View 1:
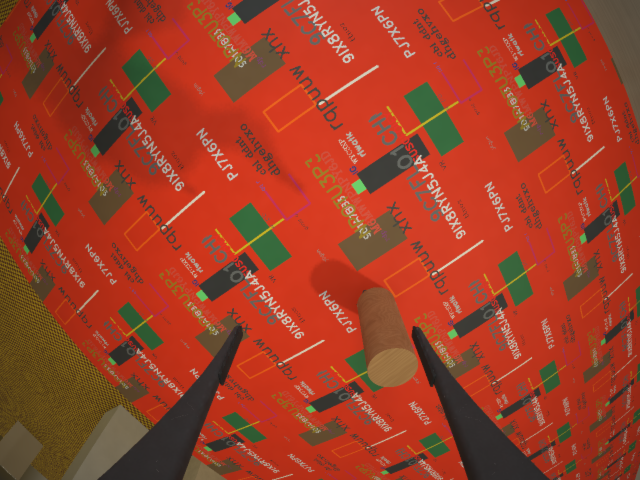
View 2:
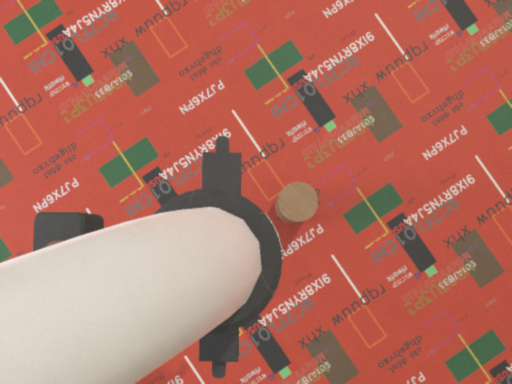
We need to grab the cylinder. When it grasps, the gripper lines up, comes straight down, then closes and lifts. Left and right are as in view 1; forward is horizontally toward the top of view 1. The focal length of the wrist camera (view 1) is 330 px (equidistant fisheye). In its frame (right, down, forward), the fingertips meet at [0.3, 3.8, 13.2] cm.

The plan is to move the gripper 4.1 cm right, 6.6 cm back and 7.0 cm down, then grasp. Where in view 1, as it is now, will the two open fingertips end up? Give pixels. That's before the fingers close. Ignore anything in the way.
[335, 355] and [433, 352]

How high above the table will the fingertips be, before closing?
4.9 cm

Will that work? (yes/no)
no
